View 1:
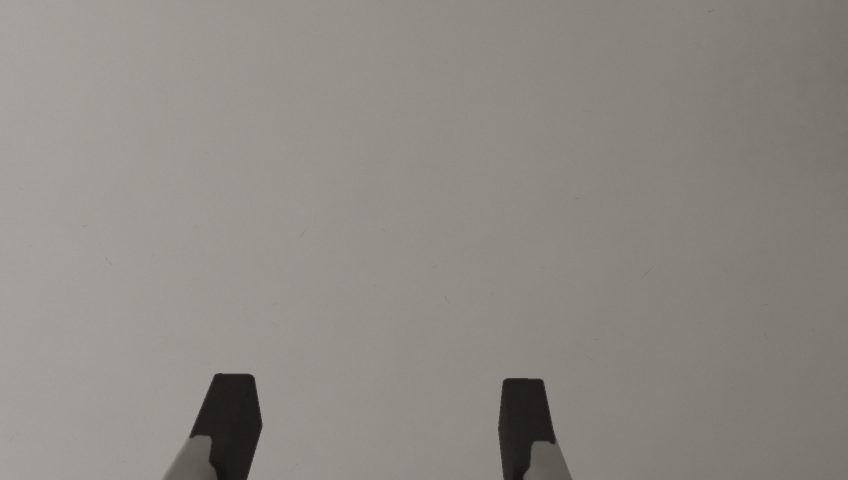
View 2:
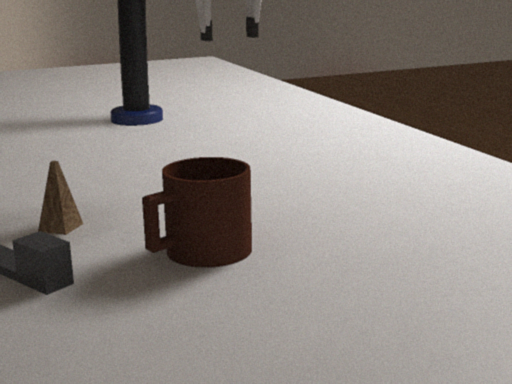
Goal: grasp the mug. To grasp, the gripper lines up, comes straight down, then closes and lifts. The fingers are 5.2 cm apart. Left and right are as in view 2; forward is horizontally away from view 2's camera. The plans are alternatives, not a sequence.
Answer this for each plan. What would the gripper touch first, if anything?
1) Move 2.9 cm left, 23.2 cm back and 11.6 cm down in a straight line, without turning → The mug
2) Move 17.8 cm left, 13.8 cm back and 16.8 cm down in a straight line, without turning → The wooden pyramid
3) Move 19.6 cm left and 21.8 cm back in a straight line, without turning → Nothing
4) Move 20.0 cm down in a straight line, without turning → The table
